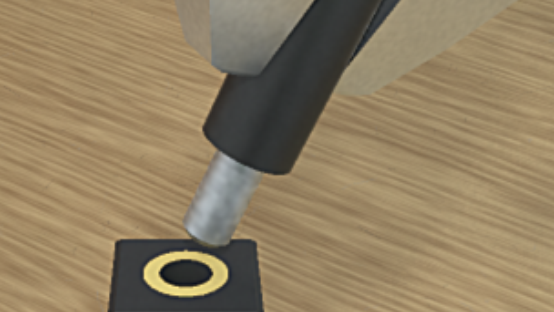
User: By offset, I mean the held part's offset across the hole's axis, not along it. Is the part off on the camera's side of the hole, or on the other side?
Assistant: the other side
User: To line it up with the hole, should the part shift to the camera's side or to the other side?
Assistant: the camera's side
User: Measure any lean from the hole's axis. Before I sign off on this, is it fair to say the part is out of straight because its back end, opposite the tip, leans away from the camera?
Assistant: Yes
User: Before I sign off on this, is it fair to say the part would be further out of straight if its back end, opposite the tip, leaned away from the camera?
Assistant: Yes
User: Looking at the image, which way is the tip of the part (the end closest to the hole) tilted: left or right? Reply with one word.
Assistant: left
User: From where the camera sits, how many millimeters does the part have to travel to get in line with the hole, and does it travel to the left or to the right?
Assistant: 2 mm, to the left
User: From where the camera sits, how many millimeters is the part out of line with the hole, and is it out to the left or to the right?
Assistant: 2 mm, to the right
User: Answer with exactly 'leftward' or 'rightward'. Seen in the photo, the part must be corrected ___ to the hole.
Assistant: leftward
